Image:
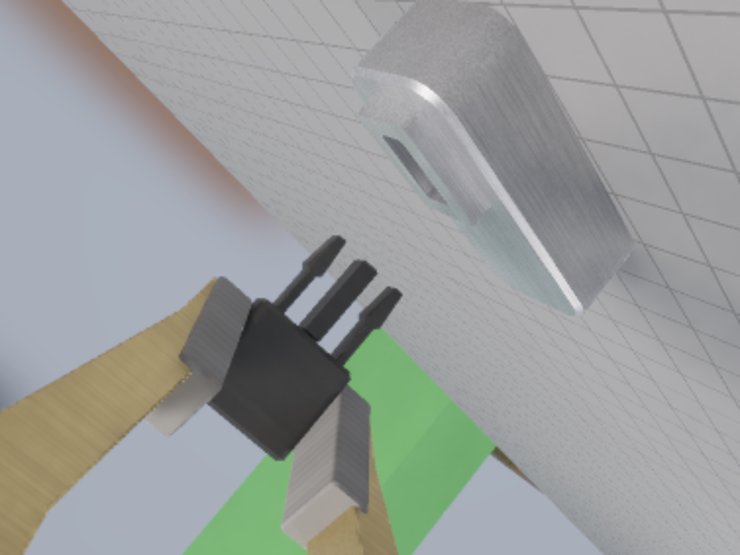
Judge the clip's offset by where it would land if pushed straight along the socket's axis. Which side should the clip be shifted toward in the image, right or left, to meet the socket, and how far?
Left, 5 mm
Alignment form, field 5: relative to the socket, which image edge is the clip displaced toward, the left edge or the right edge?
Right edge
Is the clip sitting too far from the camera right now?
No
